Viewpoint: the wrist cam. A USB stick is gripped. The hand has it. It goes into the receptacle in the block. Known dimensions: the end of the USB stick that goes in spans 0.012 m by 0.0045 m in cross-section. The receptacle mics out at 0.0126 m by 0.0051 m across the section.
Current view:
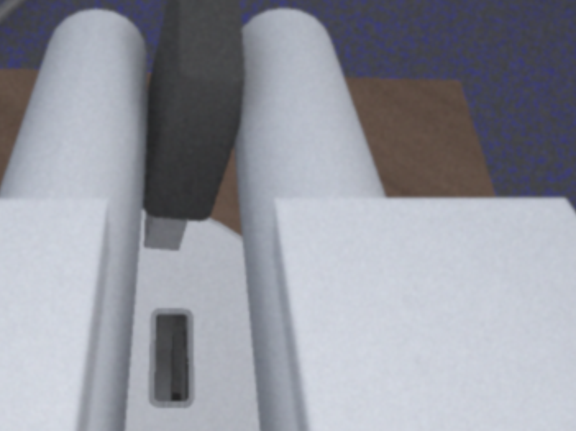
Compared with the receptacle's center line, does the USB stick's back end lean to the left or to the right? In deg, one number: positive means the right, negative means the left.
7.2
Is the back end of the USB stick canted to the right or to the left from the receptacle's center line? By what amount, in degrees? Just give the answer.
Right, 7.2 degrees
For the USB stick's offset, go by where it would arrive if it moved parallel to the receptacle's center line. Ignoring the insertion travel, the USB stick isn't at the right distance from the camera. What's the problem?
It's too far from the camera.
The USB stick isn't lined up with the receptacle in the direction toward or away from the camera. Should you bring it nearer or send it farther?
Nearer
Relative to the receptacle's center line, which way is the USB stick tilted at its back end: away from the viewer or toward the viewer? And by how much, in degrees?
Away, 0.5 degrees
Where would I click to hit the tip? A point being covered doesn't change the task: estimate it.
[162, 206]
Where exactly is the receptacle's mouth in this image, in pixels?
[171, 356]
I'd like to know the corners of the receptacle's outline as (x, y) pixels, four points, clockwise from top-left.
[156, 313], [188, 314], [188, 401], [153, 401]
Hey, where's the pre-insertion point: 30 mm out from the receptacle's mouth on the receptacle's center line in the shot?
[178, 253]
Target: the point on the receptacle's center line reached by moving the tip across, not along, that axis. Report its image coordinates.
[180, 221]
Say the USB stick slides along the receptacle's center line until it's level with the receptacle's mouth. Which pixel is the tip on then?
[156, 341]
